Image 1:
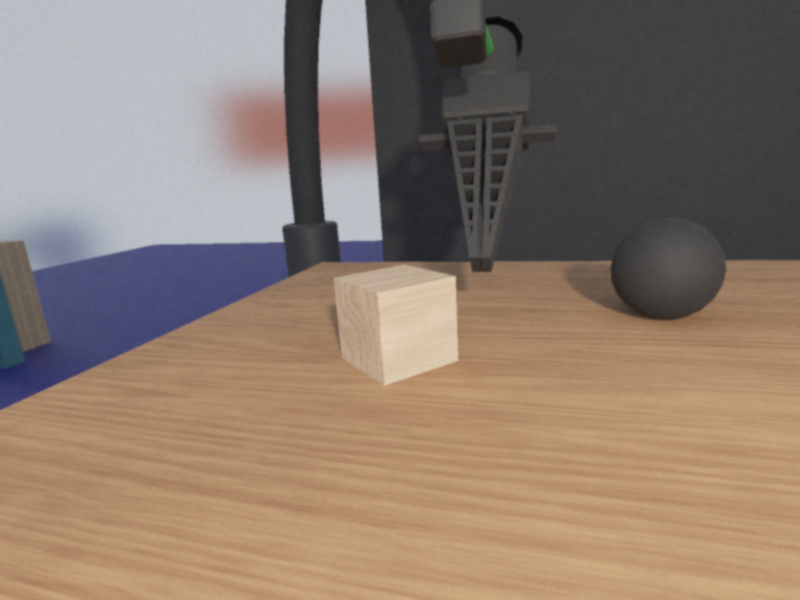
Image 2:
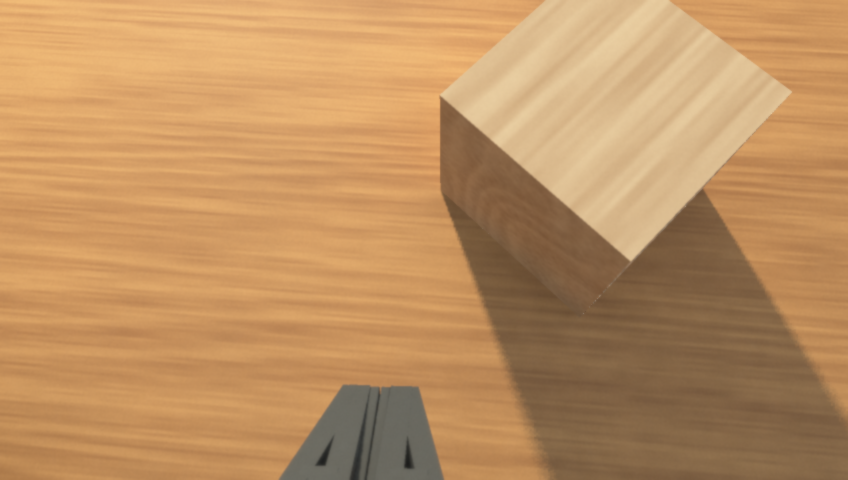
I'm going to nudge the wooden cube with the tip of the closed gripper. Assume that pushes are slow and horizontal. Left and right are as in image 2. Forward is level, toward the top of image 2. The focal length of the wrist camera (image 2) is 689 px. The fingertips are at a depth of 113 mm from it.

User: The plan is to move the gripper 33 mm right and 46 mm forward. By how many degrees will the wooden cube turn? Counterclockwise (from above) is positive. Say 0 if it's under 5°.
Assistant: 0
